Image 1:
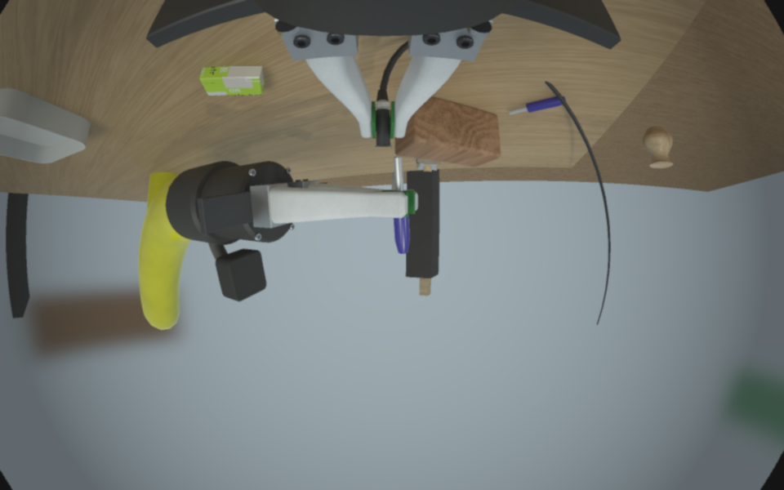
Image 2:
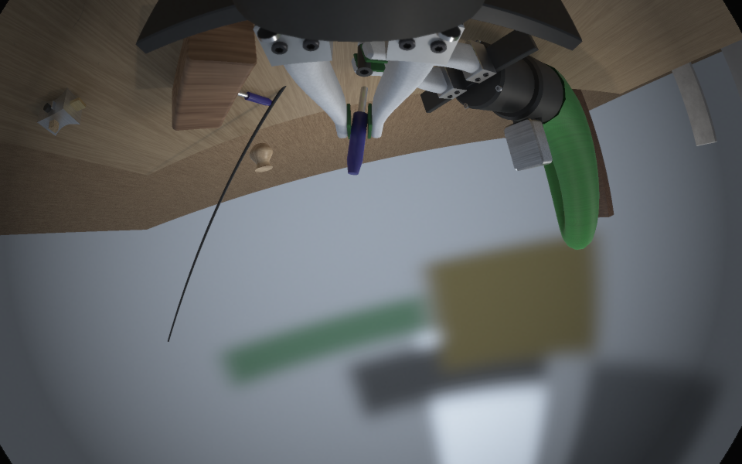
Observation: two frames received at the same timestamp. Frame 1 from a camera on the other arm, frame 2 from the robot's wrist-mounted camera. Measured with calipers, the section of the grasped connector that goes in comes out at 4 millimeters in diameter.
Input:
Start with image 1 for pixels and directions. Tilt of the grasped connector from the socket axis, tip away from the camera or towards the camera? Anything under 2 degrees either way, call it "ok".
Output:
Towards
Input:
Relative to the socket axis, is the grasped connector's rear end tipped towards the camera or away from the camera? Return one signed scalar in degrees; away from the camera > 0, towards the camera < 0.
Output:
6.6
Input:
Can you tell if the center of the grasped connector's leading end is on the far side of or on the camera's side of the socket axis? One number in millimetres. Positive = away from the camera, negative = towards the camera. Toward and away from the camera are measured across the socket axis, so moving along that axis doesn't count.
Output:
-3.1
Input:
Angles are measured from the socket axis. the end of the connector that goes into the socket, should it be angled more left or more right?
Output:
right
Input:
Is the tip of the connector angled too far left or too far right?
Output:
Too far left
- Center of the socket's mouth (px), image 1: (383, 146)
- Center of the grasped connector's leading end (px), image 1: (397, 156)
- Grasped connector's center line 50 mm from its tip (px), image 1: (402, 249)
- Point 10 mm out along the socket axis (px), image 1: (383, 165)
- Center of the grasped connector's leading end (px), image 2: (364, 87)
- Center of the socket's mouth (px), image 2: (364, 72)
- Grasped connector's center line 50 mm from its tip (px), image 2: (353, 171)
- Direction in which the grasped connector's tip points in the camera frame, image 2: [0.11, -0.99, 0.04]
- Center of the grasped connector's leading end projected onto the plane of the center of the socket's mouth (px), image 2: (364, 79)
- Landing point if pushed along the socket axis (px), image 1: (397, 145)
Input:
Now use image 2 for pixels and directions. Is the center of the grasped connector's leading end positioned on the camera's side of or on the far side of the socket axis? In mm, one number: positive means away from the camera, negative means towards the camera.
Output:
7.6
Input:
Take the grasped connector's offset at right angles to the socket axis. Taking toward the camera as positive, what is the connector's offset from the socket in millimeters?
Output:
-7.6 mm
